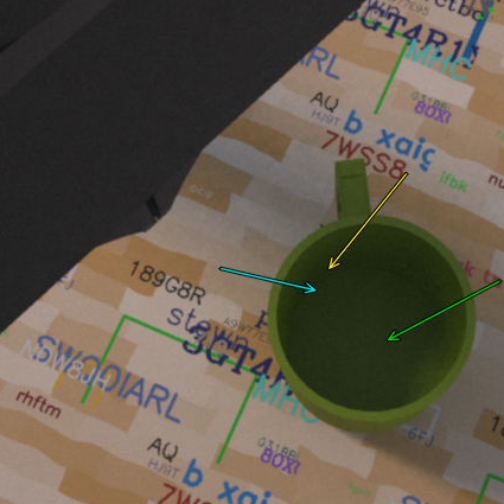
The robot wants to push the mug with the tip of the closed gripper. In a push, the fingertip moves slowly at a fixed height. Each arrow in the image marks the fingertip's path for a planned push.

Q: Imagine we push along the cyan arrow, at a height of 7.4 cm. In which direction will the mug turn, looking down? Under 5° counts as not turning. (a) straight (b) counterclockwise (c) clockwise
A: a
